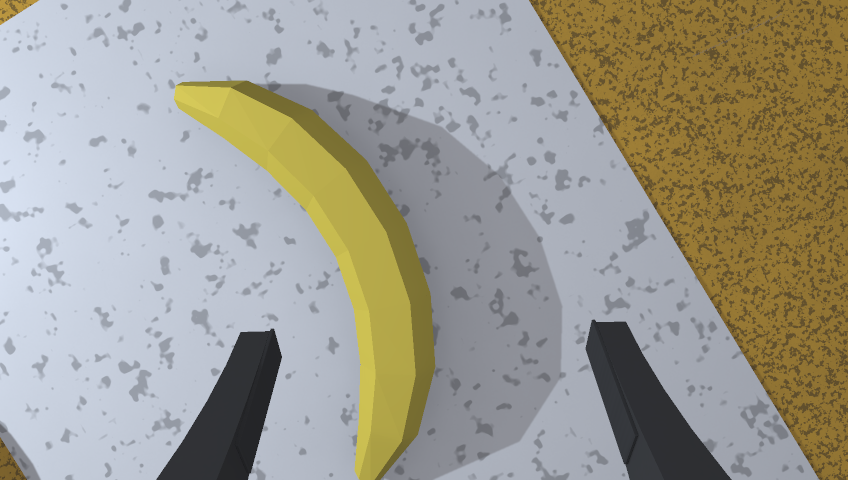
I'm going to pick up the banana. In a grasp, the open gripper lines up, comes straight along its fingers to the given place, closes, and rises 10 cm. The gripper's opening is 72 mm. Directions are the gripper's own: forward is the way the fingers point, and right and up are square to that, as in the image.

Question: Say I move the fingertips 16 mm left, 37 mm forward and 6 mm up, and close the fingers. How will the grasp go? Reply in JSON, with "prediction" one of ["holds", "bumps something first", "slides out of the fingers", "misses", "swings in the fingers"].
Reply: {"prediction": "misses"}

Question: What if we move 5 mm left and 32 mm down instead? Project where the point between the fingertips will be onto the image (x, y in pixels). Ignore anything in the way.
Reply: (415, 422)

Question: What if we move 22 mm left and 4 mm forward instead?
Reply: (339, 329)
